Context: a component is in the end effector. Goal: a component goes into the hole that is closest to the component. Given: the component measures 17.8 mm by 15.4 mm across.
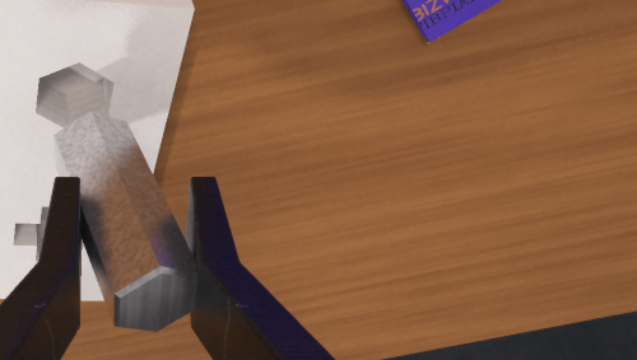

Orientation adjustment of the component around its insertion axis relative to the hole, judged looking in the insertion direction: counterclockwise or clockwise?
clockwise
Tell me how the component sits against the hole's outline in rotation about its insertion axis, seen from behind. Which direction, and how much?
Counterclockwise, 8 degrees
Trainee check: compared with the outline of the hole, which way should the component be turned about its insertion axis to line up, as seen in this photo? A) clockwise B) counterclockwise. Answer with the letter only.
A
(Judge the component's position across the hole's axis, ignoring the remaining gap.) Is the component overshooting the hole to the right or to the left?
right
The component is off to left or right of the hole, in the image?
Right
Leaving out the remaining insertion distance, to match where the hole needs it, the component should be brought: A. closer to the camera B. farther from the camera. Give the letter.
A
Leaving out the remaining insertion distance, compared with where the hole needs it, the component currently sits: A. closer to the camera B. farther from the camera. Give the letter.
B
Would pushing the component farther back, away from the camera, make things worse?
Yes
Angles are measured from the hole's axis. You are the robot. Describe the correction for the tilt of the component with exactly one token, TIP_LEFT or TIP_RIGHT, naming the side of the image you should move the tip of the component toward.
TIP_RIGHT
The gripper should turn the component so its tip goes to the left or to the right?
So the tip goes to the right.
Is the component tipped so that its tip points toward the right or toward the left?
Its tip points toward the left.
